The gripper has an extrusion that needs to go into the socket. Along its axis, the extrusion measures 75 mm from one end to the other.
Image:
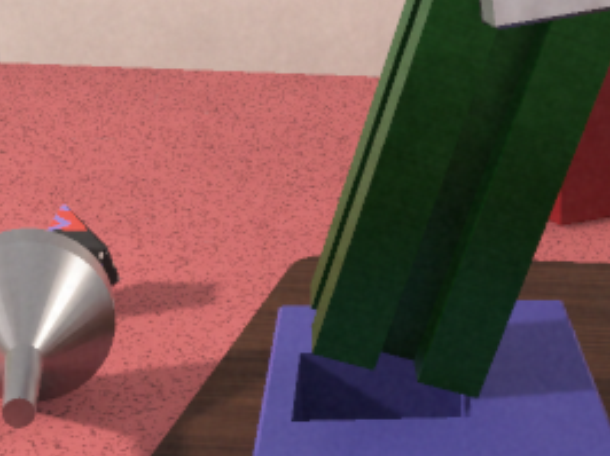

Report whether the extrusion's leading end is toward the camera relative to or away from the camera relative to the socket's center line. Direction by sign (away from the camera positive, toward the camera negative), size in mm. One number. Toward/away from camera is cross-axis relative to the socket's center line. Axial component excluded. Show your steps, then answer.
Lower end at (390, 339), socket at (381, 383)
Gap along the axis ≈ 6.1 mm
Pushed straight in, it lands at (391, 370)
Its miss has a component of 12.8 px away from the camera
Scale that way ≈ 2.17 px/mm
Offset = 12.8 / 2.17 = 5.9 mm
=> 5.9
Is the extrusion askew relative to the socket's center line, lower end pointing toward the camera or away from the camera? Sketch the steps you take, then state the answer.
If it were straight, the extrusion would be seen about 69° from end-on
It's seen about 67° from end-on
Its back end leans 69 - 67 = 2° toward the camera, so its lower end points away from the camera
=> Away
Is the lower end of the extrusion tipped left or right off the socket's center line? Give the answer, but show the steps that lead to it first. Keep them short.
Lower end at (390, 339)
50 mm back along its center line: (484, 81)
If it were straight, that would be at (384, 64)
The difference has a component of 98.7 px right
At about 5.93 px/mm, that's 98.7 / 5.93 = 16.6 mm
Its back end leans asin(16.6 / 50) = 19° that way, so its lower end points left
=> Left
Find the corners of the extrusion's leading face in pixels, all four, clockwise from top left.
(310, 285), (459, 326), (477, 398), (311, 353)
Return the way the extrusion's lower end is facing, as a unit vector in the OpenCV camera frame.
[-0.32, 0.88, 0.35]
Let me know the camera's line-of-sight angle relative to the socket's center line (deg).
67°
